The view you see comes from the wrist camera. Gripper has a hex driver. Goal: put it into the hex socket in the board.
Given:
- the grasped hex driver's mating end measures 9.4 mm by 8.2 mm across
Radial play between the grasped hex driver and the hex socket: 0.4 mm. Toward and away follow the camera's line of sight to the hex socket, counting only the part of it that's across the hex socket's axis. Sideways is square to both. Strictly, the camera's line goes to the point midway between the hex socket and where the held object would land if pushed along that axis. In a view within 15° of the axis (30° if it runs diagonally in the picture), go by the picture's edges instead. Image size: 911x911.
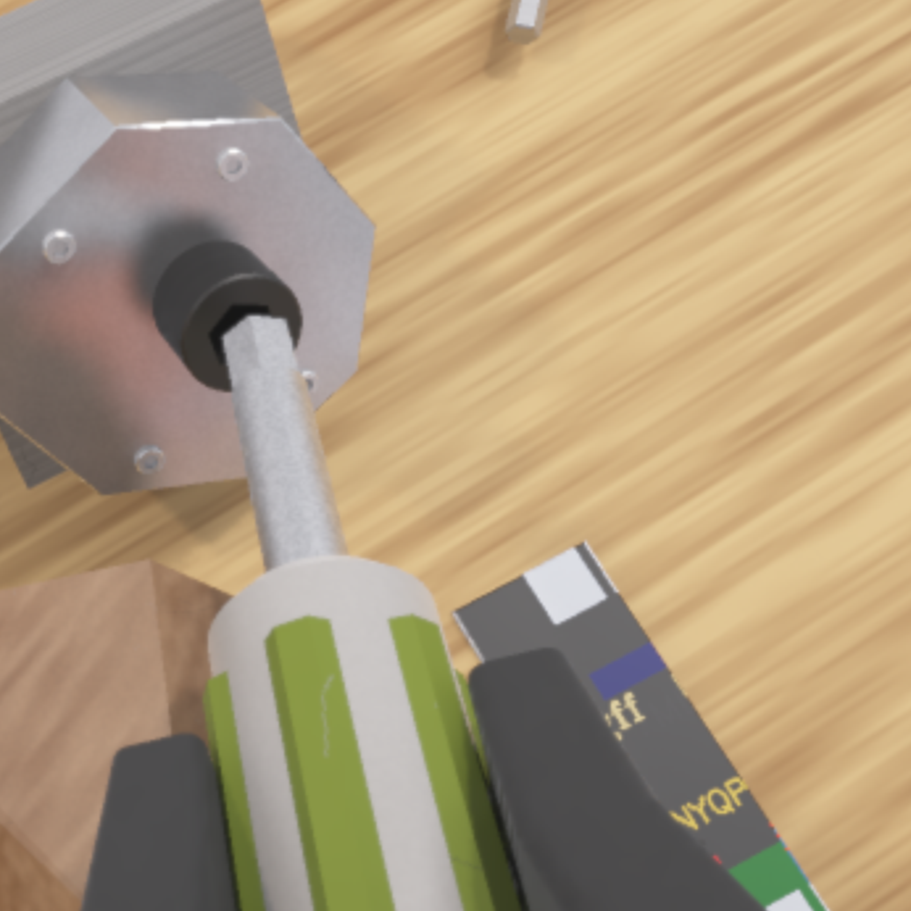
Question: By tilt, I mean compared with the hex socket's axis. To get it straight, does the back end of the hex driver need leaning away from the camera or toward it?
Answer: Toward the camera
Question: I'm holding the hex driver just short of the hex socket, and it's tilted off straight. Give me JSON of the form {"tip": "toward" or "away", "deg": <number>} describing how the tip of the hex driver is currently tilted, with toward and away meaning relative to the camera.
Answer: {"tip": "toward", "deg": 6}
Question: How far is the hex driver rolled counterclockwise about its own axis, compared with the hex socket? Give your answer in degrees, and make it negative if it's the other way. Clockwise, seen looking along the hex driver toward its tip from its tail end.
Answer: 0
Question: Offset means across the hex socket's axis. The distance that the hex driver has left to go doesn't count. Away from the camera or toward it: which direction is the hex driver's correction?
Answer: Away from the camera.
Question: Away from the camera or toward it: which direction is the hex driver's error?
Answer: Toward the camera.
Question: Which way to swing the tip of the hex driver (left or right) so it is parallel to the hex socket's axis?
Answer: left
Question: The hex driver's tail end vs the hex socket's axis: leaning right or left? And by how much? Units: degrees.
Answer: left, 20°
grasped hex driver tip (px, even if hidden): [257, 338]
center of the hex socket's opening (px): [243, 335]
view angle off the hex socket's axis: 33°
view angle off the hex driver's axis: 44°
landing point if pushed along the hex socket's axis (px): [236, 315]
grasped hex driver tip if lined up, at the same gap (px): [264, 358]
